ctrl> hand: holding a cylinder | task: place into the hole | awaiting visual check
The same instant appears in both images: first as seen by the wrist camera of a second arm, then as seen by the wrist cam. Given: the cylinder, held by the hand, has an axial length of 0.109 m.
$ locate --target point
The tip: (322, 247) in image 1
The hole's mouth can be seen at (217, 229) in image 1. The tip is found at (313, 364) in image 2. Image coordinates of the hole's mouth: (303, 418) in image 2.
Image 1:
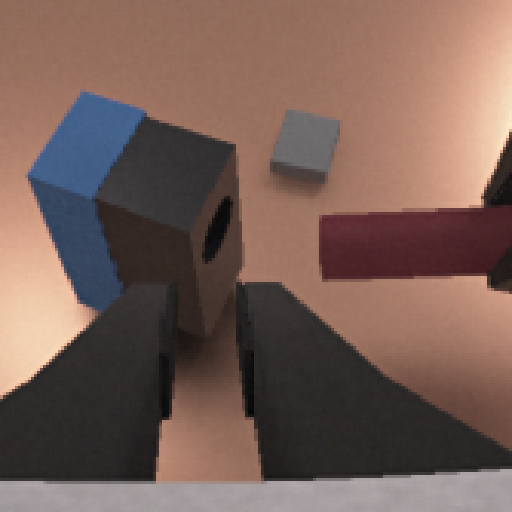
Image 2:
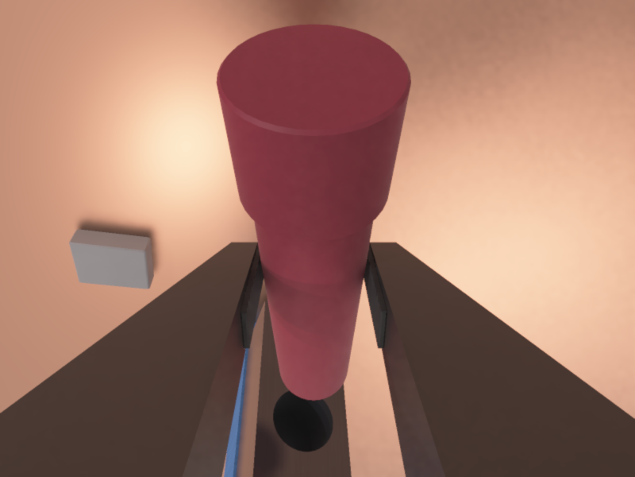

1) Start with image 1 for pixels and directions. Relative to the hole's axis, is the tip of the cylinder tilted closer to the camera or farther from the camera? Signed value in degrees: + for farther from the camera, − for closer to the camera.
-1

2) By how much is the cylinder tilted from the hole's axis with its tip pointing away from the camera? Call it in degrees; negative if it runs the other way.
-1

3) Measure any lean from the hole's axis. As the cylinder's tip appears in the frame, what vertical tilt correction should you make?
Tip tilted up

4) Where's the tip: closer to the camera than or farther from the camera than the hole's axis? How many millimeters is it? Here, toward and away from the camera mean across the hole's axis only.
Farther, 5 mm

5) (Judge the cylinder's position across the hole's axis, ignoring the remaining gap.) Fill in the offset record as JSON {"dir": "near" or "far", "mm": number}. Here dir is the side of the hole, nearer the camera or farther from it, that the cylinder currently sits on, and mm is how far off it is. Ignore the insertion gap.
{"dir": "far", "mm": 5}
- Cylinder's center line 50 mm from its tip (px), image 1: (467, 241)
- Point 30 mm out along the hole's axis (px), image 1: (298, 257)
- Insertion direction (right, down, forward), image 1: [-0.92, -0.31, 0.25]
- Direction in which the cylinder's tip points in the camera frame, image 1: [-0.98, 0.05, 0.21]
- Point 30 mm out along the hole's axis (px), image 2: (329, 381)
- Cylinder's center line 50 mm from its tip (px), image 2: (313, 288)
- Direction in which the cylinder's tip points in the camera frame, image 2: [0.00, 0.62, 0.79]
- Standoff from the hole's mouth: 36 mm
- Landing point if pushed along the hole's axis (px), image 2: (284, 412)
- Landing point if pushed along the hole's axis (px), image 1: (227, 214)

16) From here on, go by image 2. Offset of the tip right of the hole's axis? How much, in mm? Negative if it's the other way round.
-8
